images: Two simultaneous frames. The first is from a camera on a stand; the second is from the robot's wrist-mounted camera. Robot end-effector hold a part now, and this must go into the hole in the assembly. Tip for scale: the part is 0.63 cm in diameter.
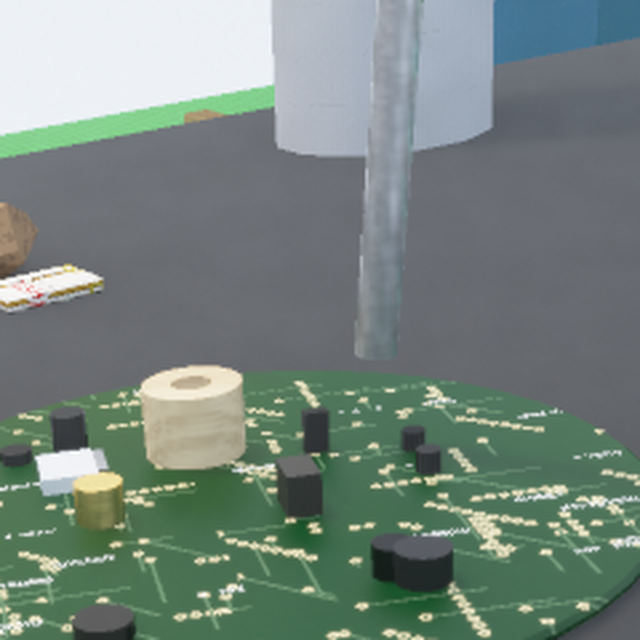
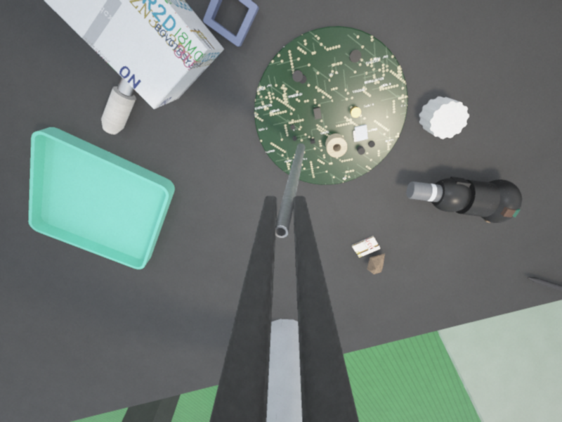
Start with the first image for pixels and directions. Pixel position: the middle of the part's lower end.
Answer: x=375, y=353
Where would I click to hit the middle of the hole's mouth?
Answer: x=191, y=382
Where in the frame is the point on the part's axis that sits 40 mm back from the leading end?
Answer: x=394, y=76
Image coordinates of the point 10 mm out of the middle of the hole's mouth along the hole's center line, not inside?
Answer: x=186, y=320
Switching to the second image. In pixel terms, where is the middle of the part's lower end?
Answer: x=301, y=147
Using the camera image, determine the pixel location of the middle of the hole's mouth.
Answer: x=336, y=147
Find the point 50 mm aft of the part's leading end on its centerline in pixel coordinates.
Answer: x=295, y=172
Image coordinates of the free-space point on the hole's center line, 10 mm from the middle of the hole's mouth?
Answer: x=338, y=151
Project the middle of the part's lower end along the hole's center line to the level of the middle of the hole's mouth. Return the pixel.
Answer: x=301, y=146
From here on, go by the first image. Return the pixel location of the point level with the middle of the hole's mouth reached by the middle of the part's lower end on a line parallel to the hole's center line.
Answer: x=376, y=372
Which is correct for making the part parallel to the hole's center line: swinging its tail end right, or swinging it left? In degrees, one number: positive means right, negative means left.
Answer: -5
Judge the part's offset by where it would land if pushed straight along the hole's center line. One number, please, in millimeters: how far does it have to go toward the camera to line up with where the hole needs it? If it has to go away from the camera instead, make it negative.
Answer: -1.7 mm
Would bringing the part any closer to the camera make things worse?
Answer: Yes
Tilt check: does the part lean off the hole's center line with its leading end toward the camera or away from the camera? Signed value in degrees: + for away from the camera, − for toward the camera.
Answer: 0
